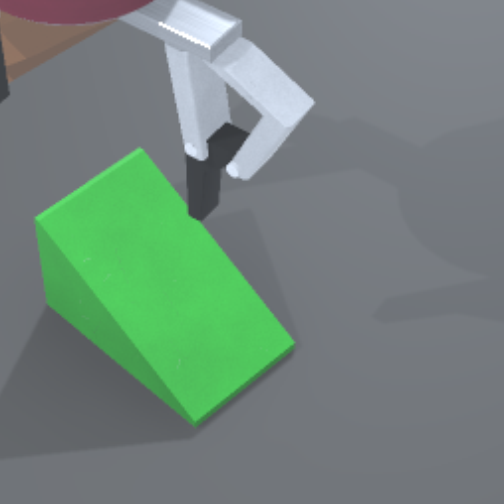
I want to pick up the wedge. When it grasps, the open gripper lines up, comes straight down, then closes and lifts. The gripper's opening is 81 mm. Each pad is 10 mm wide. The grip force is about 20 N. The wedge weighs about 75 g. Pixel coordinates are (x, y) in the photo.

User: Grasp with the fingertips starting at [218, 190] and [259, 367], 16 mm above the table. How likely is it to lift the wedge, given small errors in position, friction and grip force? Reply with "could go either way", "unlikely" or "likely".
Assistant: unlikely
